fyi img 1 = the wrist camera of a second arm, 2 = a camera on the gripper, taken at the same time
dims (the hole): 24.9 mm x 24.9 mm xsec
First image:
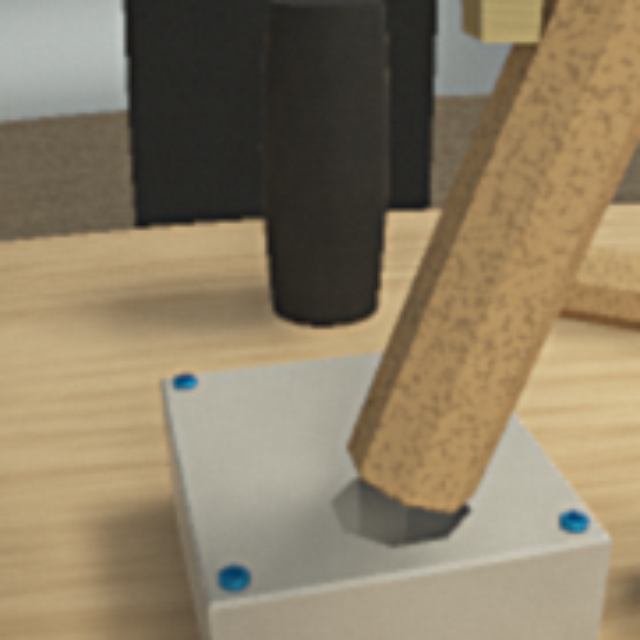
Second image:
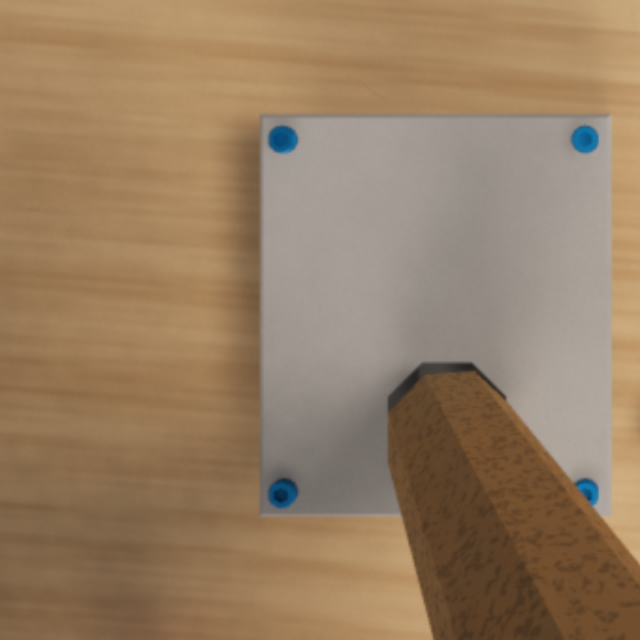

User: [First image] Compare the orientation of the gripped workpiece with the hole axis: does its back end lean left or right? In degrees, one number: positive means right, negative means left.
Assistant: 20
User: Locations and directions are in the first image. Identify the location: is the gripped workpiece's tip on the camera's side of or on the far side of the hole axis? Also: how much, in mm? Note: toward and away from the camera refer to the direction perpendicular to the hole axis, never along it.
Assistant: Far side, 0.7 mm
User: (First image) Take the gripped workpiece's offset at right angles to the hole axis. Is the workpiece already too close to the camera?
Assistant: No
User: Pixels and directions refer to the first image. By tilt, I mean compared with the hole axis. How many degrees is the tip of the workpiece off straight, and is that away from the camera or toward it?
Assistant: 5°, toward the camera
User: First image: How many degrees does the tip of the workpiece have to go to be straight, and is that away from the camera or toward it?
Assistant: 5°, away from the camera
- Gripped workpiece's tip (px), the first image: [409, 475]
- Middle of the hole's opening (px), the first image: [400, 505]
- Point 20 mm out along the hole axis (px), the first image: [402, 413]
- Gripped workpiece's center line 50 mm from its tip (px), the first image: [515, 230]
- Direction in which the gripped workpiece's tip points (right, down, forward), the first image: [-0.39, 0.84, 0.39]
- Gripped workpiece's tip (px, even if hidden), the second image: [448, 430]
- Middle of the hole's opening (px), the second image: [446, 421]
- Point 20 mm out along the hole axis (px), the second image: [425, 455]
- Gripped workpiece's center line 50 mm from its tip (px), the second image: [506, 543]
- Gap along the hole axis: 6.5 mm
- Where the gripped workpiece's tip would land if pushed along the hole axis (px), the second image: [454, 420]
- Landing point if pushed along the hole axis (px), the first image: [408, 503]
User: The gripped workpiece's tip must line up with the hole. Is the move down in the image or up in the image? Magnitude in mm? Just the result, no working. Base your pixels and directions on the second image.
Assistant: Down, 0.2 mm
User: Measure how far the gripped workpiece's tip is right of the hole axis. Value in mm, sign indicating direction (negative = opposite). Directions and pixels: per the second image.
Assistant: 1.6
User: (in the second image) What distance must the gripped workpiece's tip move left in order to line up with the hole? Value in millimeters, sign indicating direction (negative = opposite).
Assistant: 1.6
